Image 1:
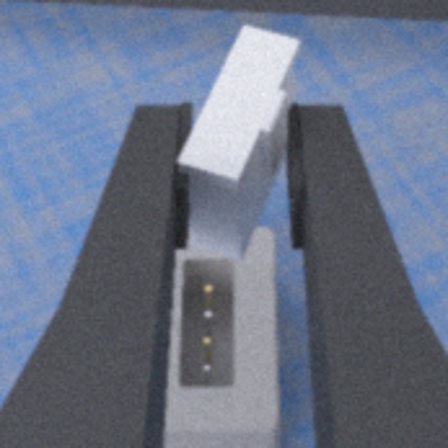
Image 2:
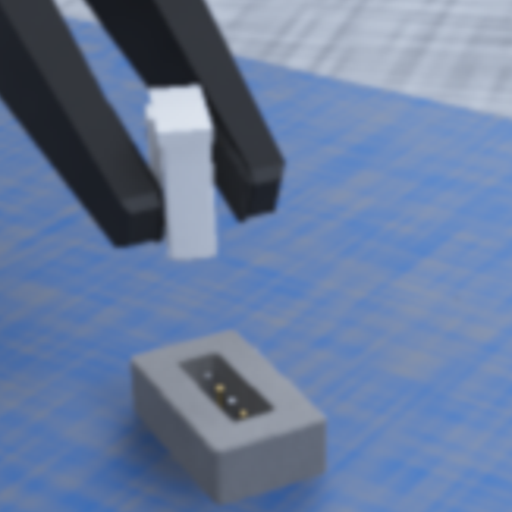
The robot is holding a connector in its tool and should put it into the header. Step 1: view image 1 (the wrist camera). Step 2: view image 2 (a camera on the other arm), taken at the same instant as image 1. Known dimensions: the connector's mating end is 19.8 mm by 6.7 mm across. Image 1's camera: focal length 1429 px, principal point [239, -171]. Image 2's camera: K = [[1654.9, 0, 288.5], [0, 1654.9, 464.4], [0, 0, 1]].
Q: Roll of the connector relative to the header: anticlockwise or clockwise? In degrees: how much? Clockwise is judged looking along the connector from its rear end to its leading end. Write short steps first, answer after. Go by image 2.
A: Across its leading end, its midline runs from [165, 237] to [211, 234]
Matched to the header, that would run from [167, 240] to [209, 231]
So it's rolled about 21° clockwise
Final answer: Clockwise, 21°
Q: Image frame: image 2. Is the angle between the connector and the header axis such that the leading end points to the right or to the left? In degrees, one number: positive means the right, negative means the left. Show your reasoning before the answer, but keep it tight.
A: Leading end at [188, 235]
10 mm back along its center line: [183, 169]
If it were straight, that would be at [185, 171]
The difference has a component of 1.4 px to the left
At about 7.07 px/mm, that's 1.4 / 7.07 = 0.2 mm
Its rear end leans asin(0.2 / 10) = 1° that way, so its leading end points to the right
Final answer: 1
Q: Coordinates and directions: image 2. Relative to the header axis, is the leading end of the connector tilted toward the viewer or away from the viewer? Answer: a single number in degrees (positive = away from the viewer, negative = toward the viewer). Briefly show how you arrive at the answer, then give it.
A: If it were straight, the connector would be seen about 64° from end-on
It's seen about 70° from end-on
Its rear end leans 70 - 64 = 6° away from the viewer, so its leading end points toward the viewer
Final answer: -6
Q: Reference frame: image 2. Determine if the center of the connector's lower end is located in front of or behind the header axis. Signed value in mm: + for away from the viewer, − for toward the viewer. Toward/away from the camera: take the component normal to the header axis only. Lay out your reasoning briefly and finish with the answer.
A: Image 2: leading end at [188, 235], header at [225, 386]
Image 1: leading end at [244, 189], header at [207, 320]
Let g be the gap along the axis, d the offset away from image 2's camera, and s the offset to the right in image 2
s ≈ -4.4 mm
In image 2 it looks 21.9 mm out along the axis: 0.86 g + 0.52 d + 0.01 s = 21.9
In image 1 it looks 15.5 mm out along the axis: 0.57 g - 0.74 d + 0.37 s = 15.5
Solving: g = 27.0 mm, d = -2.4 mm
Final answer: -2.4
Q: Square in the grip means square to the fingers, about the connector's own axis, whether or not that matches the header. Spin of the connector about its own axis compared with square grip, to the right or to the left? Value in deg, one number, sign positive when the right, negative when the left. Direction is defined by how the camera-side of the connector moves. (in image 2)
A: -21
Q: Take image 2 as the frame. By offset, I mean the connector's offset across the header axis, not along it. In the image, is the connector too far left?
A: Yes
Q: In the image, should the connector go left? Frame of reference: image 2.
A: No
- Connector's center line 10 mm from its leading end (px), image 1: [242, 143]
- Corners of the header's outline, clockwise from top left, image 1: [182, 258], [234, 258], [234, 388], [177, 388]
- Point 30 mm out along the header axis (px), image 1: [204, 176]
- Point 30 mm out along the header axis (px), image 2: [217, 208]
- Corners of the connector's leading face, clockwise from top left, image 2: [161, 215], [206, 211], [217, 258], [169, 262]
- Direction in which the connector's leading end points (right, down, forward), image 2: [0.04, 0.88, 0.47]
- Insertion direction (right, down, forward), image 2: [0.01, 0.83, 0.56]
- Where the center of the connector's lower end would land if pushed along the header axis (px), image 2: [197, 395]
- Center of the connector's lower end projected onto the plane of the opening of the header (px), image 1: [243, 318]
